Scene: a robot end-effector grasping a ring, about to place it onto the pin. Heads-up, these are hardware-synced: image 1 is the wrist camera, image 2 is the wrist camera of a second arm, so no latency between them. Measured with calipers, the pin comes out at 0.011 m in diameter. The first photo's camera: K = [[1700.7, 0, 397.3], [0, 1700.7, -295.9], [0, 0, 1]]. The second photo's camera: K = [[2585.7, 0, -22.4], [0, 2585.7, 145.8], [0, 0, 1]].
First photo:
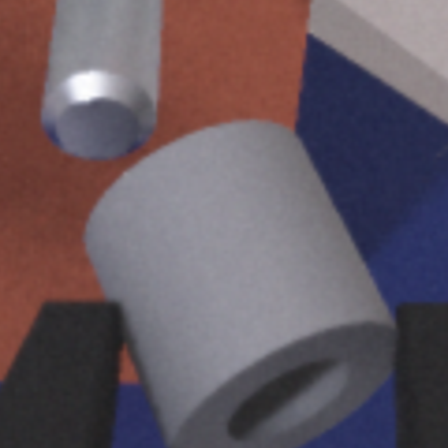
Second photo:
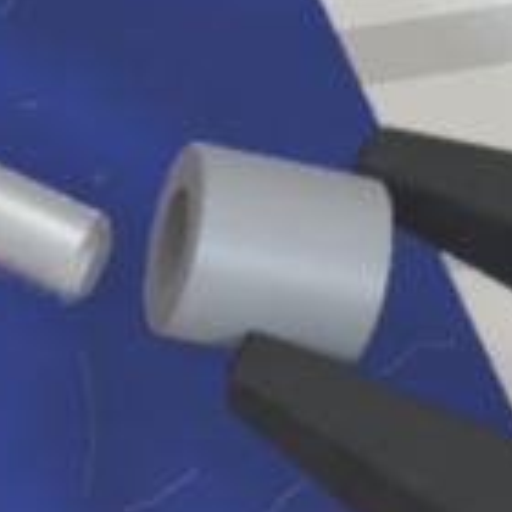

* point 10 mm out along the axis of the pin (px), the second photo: (177, 304)
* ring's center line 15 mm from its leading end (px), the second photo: (299, 263)
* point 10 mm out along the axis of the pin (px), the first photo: (90, 205)
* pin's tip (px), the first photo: (98, 128)
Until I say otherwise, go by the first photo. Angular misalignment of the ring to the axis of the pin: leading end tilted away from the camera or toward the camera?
toward
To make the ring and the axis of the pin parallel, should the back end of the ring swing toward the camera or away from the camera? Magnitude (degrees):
14 deg toward
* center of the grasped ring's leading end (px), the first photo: (194, 194)
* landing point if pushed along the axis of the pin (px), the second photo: (132, 219)
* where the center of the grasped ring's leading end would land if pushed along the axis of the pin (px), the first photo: (195, 156)
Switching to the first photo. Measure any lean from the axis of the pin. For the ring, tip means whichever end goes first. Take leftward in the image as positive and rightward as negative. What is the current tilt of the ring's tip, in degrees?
24°
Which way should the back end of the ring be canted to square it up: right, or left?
It should be canted left.
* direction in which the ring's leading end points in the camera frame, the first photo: [-0.45, -0.64, 0.62]
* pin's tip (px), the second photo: (96, 266)
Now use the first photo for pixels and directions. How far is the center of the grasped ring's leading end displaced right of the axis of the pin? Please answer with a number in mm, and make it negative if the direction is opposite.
9.4
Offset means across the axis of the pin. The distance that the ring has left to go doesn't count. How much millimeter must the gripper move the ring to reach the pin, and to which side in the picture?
9.4 mm to the left
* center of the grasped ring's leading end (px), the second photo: (172, 237)
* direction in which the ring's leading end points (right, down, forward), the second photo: [-0.97, -0.20, -0.16]
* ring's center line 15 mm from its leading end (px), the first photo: (258, 332)
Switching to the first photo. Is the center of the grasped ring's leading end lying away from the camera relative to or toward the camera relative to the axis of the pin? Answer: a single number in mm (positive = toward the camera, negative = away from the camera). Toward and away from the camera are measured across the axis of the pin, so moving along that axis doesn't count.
-3.2
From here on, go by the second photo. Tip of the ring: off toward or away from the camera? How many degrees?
Toward, 24°
